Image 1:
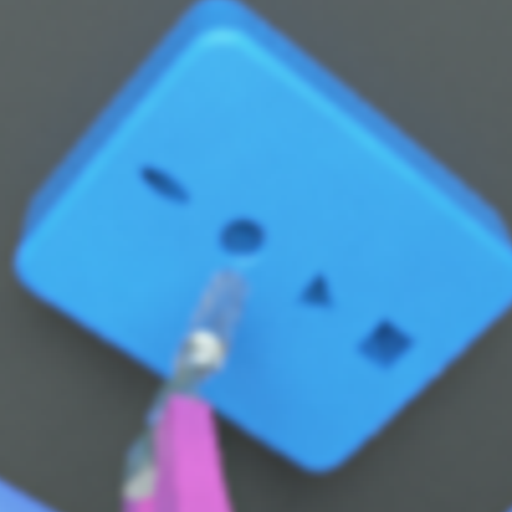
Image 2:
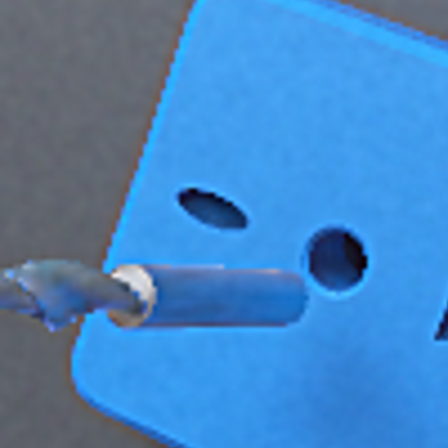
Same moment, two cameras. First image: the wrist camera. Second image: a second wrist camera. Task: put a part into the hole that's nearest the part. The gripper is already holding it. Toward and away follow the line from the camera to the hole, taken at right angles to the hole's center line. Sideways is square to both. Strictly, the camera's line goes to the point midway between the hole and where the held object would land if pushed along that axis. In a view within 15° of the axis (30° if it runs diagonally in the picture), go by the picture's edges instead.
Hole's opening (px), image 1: (242, 241)
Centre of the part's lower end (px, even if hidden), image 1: (229, 287)
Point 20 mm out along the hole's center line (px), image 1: (249, 294)
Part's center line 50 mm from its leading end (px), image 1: (184, 396)
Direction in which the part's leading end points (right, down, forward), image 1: [0.14, -0.40, 0.91]
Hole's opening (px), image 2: (335, 262)
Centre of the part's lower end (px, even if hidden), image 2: (286, 298)
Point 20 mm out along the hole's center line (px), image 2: (292, 283)
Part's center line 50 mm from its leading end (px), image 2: (31, 294)
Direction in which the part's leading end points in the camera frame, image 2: [0.69, 0.14, 0.71]
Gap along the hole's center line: 14 mm
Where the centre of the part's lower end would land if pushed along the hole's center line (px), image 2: (317, 282)
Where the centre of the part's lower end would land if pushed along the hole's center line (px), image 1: (225, 250)
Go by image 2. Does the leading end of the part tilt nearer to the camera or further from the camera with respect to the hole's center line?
Nearer
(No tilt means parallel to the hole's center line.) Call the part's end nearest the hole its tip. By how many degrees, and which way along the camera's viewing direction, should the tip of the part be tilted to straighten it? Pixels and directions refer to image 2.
8° away from the camera
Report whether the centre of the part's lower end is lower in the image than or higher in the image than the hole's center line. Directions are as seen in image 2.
Lower
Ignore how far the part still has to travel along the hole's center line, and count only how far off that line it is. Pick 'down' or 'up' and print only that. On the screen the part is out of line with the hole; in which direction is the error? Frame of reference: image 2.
down
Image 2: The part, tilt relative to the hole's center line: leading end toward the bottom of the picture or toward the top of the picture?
Down
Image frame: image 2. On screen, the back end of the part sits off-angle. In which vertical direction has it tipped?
Up
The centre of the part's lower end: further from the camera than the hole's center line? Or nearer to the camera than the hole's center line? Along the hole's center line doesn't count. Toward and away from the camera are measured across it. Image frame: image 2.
Further
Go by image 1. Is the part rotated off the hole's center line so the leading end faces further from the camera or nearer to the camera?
Further
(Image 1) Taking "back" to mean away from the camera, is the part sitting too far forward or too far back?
too far back
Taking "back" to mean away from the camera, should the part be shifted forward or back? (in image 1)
forward
